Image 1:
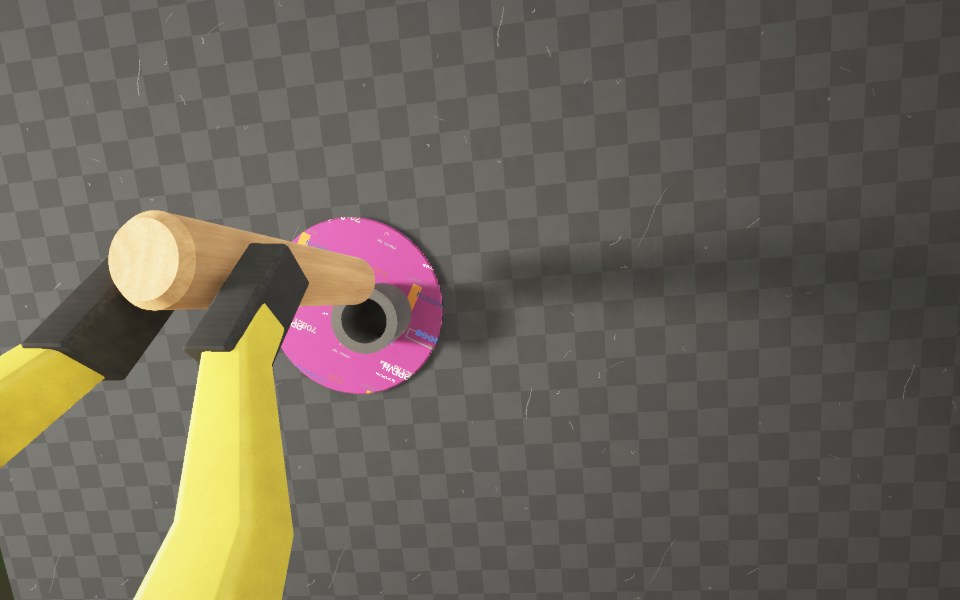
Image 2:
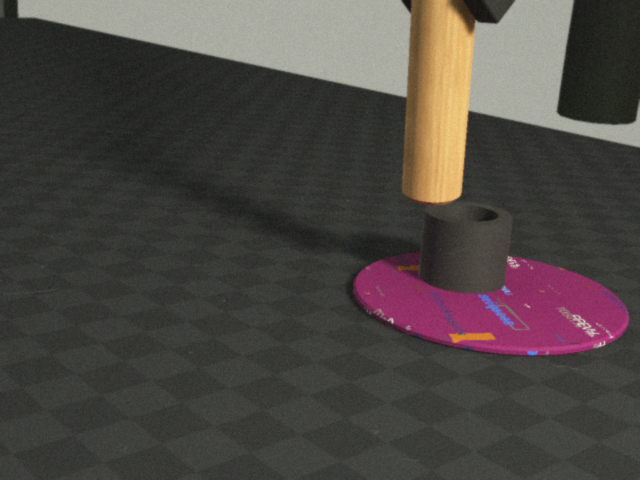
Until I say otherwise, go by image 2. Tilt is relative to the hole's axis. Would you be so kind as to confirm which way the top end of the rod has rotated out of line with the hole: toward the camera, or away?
Toward
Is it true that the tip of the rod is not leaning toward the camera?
Yes
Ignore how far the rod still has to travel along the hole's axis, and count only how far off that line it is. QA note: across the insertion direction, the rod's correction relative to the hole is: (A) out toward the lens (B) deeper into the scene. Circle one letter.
B
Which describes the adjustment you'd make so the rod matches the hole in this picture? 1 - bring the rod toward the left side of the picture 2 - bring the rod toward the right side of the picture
2
